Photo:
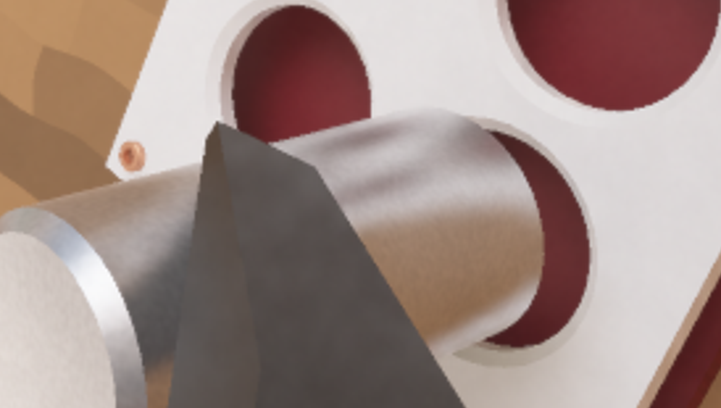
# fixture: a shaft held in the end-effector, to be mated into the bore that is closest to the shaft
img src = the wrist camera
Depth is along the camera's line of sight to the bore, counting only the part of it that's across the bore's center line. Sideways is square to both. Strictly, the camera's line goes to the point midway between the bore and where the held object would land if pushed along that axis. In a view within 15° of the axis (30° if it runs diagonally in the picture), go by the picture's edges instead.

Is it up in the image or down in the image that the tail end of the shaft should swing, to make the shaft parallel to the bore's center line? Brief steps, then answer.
Tip at (451, 217)
50 mm back along its center line: (154, 320)
If it were straight, that would be at (187, 271)
The difference has a component of 41.6 px down in the image
At about 10.22 px/mm, that's 41.6 / 10.22 = 4.1 mm
Its tail end leans asin(4.1 / 50) = 5° that way, so its tip points up in the image
Final answer: up

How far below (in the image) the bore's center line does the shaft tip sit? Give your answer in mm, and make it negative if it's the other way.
-3.5

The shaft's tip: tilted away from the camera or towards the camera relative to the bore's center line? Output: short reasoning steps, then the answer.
If it were straight, the shaft would be seen about 32° from end-on
It's seen about 40° from end-on
Its tail end leans 40 - 32 = 8° away from the camera, so its tip points towards the camera
Final answer: towards

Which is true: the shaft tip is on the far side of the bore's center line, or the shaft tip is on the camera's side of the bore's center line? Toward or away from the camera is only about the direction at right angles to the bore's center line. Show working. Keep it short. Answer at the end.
Tip at (451, 217), bore at (478, 239)
Gap along the axis ≈ 15.6 mm
Pushed straight in, it lands at (512, 205)
Its miss has a component of 42.8 px towards the camera
Scale that way ≈ 6.45 px/mm
Offset = 42.8 / 6.45 = 6.6 mm
Final answer: camera's side
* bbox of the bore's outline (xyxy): [385, 130, 583, 353]
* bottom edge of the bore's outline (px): (511, 352)
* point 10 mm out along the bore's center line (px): (439, 248)
